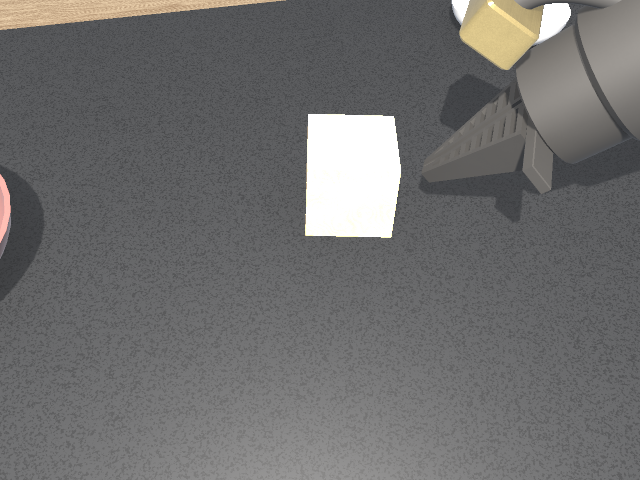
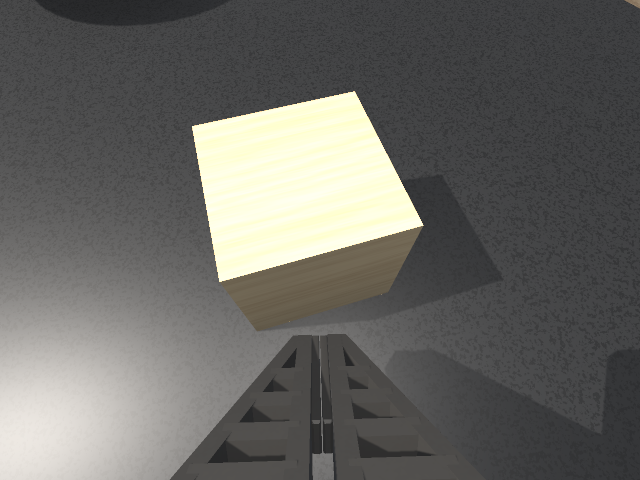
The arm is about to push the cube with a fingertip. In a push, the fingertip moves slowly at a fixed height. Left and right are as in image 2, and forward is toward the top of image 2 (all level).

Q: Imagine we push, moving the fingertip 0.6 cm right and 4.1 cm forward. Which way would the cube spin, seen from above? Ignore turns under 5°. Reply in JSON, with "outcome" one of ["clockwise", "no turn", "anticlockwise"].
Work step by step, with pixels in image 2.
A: The push goes from [319, 347] to [340, 210].
In image 2, it goes mostly up.
The center of mass is at [302, 219]. Projected to the push's height, it's at [300, 201].
The push's line passes right of the center of mass.
Pushing up, right of the center of mass, turns it counterclockwise.
Answer: {"outcome": "anticlockwise"}

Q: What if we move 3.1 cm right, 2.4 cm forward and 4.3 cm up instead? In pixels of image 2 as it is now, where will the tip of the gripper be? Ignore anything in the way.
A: [492, 161]
